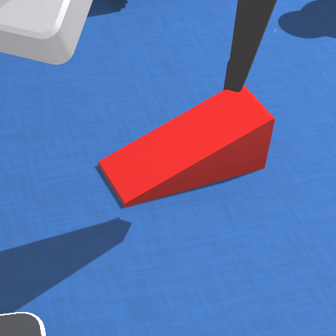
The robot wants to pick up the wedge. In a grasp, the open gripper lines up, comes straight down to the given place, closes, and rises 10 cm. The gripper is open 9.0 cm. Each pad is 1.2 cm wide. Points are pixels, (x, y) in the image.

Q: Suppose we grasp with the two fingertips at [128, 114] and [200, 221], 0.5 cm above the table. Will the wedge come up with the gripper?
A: Yes.
